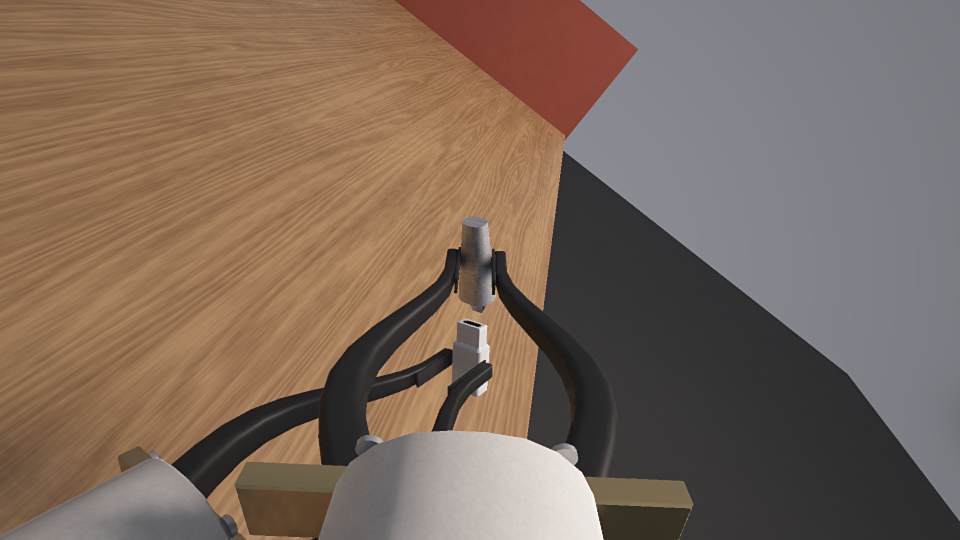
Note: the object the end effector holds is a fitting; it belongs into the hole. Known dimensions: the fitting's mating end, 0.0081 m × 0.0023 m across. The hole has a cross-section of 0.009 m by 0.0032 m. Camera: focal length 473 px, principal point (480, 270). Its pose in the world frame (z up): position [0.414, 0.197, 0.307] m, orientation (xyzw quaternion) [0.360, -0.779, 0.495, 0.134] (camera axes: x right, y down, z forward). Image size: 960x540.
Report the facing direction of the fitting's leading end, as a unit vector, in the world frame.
[-0.52, -0.26, -0.81]
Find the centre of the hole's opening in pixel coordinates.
(472, 323)
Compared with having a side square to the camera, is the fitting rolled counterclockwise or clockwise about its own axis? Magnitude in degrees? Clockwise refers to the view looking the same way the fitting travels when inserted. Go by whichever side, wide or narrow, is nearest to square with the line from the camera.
clockwise, 31.5°
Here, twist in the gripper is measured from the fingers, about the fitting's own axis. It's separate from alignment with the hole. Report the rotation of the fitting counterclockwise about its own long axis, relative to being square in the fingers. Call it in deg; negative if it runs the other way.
-29.3
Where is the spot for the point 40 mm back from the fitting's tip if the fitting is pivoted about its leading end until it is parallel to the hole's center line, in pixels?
(481, 219)
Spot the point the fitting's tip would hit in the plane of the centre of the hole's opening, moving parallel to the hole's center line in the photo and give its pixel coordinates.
(476, 321)
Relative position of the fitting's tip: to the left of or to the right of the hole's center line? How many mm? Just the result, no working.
right, 2 mm
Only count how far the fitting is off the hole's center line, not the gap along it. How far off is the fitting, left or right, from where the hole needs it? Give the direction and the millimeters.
2 mm right
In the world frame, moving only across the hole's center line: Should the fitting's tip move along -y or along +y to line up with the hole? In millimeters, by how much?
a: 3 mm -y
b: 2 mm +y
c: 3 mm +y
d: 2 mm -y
c
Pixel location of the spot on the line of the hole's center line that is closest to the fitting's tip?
(472, 313)
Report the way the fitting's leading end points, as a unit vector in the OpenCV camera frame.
[0.02, 0.84, 0.54]
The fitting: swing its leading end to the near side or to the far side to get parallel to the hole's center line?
near side
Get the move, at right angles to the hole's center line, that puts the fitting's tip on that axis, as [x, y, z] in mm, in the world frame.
[0.5, 3.5, -0.3]
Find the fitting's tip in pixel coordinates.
(477, 310)
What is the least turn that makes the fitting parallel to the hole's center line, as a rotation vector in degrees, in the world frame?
[12, 3, -9]
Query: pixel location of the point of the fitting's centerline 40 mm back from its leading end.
(475, 227)
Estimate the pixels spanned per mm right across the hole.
2.3
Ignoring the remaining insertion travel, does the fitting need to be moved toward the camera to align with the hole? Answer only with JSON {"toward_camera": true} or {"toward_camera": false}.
{"toward_camera": true}
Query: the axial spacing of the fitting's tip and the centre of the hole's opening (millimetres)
5 mm
